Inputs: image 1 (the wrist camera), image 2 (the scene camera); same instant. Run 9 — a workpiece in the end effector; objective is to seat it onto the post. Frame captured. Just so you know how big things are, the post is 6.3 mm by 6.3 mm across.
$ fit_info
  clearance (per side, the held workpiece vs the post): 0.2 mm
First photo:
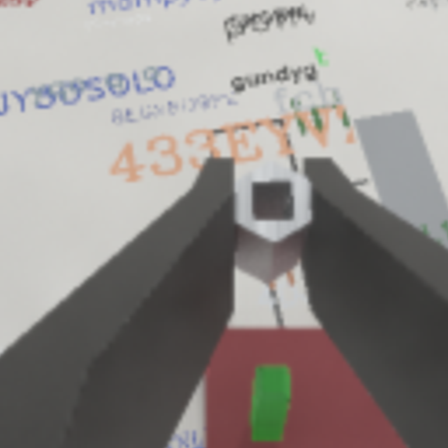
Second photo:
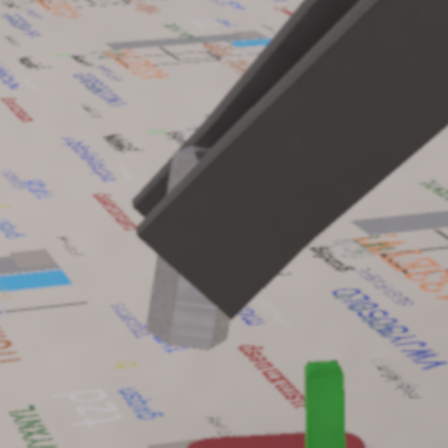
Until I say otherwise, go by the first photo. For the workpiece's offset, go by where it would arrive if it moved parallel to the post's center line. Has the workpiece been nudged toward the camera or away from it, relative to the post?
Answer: Away from it
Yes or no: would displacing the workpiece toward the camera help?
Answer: Yes
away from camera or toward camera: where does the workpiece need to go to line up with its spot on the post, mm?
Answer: toward camera, 23.2 mm
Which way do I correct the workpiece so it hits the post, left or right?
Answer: right
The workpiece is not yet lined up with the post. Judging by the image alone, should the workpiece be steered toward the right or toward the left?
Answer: Toward the right
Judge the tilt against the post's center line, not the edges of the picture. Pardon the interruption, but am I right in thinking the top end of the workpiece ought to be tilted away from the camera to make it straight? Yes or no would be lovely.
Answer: Yes
